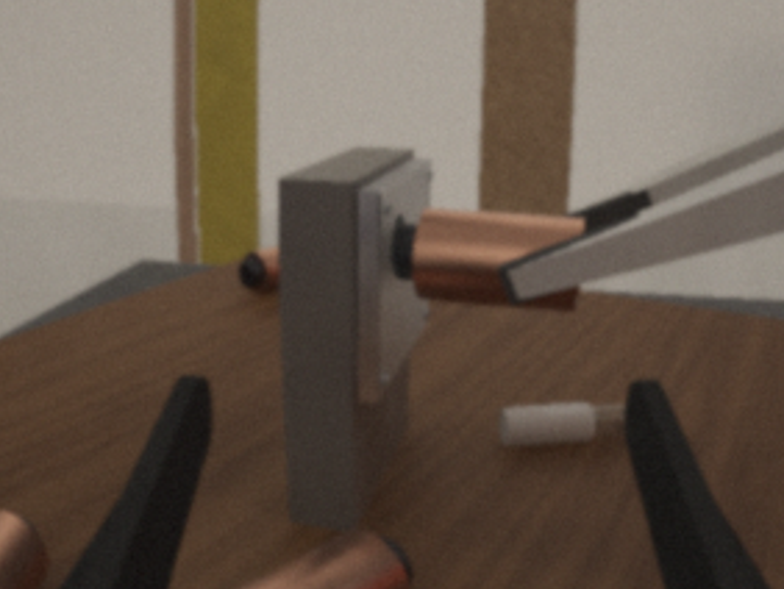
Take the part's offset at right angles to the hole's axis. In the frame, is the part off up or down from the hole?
down
